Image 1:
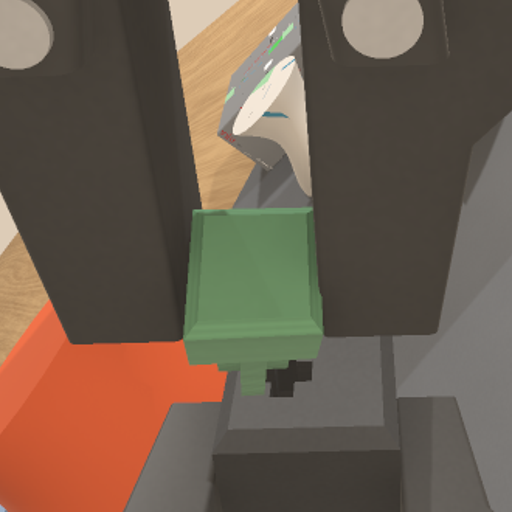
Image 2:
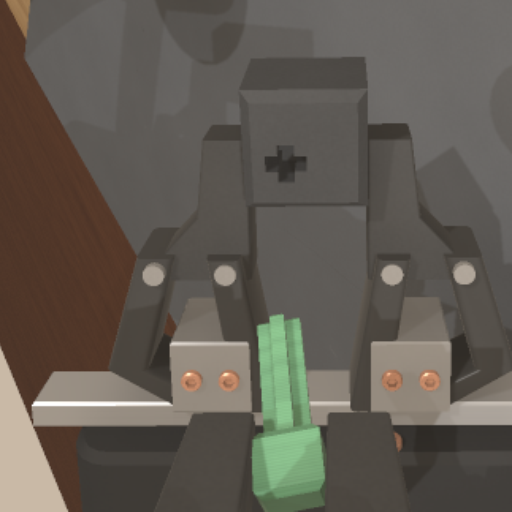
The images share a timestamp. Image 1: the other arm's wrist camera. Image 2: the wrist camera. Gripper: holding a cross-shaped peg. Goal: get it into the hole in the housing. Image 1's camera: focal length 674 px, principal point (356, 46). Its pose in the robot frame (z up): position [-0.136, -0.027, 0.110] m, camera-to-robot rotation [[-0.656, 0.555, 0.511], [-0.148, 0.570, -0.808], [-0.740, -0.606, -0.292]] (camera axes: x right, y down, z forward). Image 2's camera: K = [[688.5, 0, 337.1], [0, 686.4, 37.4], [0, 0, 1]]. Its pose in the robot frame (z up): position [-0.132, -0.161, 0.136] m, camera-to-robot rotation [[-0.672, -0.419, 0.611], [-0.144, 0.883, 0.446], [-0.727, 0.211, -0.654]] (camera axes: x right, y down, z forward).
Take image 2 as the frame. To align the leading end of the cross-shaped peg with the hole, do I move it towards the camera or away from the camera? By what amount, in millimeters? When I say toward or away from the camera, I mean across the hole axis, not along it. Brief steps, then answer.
Image 2: tip at (279, 323), hole at (285, 164)
Image 1: tip at (253, 358), hole at (283, 371)
Let g be the gap along the axis, d the offset away from image 2's camera, and s the offset to the right in image 2
s ≈ 3.0 mm
In image 2 it looks 26.4 mm out along the axis: 0.47 g + 0.88 d - 0.02 s = 26.4
In image 1 it looks 1.7 mm out along the axis: 0.63 g - 0.73 d - 0.26 s = 1.7
Solving: g = 24.0 mm, d = 17.3 mm
Answer: 17.3 mm towards
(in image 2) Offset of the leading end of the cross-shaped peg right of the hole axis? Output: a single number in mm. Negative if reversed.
3.0
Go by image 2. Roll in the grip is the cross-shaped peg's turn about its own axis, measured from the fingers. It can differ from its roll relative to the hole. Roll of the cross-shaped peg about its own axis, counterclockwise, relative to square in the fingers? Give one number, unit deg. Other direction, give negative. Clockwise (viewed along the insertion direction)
4
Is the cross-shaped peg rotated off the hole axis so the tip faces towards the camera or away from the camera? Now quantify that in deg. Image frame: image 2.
24° towards
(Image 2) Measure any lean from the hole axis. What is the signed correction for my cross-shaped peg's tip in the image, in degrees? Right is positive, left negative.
12°
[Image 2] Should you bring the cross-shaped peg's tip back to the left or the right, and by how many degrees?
The right, 12°
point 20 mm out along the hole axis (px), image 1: (272, 266)
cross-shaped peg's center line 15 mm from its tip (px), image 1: (254, 312)
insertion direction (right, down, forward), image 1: [0.03, 0.90, 0.43]
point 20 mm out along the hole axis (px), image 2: (276, 221)
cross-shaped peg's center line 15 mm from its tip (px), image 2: (287, 417)
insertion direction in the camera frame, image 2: [0.01, -0.30, 0.95]
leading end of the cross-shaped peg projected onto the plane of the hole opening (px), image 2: (289, 241)
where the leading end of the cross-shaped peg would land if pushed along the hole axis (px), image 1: (272, 496)
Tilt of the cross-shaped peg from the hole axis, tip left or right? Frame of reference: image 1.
left
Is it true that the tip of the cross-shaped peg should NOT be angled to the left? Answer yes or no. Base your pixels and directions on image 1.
yes
